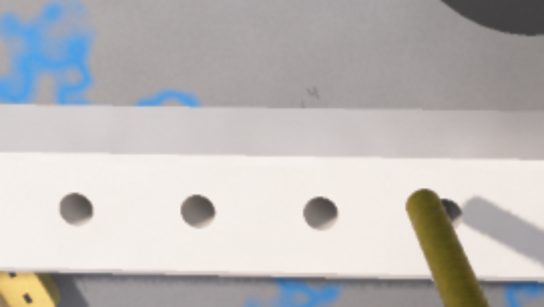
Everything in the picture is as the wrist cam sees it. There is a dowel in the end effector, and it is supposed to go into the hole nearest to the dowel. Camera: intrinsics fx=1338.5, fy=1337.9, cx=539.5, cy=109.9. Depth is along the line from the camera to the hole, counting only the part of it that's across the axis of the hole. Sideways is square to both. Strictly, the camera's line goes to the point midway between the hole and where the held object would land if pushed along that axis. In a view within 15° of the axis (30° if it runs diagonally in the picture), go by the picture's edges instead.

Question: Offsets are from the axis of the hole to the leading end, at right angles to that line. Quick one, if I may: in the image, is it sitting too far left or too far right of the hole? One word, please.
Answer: left
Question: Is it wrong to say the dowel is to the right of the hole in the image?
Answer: Yes
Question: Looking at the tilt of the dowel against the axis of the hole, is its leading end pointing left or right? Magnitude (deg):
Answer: 19° left
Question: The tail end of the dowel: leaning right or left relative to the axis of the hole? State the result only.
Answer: Right
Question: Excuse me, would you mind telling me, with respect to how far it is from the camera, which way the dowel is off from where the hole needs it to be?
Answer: Too near the camera
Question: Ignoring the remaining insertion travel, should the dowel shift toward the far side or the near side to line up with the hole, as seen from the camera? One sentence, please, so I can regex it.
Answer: It should shift toward the far side.
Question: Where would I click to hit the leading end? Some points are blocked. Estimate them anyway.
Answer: (422, 203)
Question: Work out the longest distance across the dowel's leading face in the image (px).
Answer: 30
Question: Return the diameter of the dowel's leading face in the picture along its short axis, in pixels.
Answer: 26
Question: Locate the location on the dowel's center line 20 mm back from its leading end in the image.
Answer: (446, 258)
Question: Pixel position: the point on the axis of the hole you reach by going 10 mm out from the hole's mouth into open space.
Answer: (437, 235)
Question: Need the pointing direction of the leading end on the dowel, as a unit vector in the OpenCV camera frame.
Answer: [-0.25, -0.35, 0.90]
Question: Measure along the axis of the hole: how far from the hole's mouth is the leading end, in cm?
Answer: 0.99 cm
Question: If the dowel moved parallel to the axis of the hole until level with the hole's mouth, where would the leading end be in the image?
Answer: (430, 185)
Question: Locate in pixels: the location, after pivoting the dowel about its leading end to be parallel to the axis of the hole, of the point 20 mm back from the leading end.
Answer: (404, 246)
